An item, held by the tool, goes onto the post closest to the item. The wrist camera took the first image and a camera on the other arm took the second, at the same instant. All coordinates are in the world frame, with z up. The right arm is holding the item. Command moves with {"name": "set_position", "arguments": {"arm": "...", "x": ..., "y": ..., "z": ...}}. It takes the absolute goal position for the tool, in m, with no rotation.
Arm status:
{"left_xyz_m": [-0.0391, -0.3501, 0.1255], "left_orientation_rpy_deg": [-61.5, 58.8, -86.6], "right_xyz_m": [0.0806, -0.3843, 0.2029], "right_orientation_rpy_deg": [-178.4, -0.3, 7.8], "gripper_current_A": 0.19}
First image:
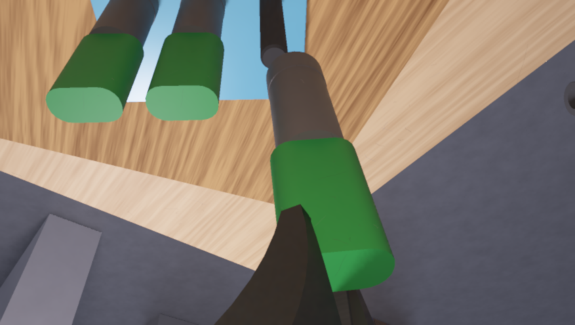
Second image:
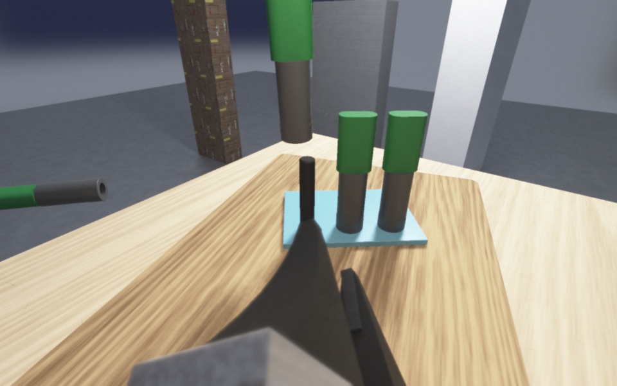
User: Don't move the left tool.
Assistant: {"name": "set_position", "arguments": {"arm": "left", "x": -0.0391, "y": -0.3501, "z": 0.1255}}
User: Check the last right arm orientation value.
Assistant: [-178.4, -0.3, 7.8]
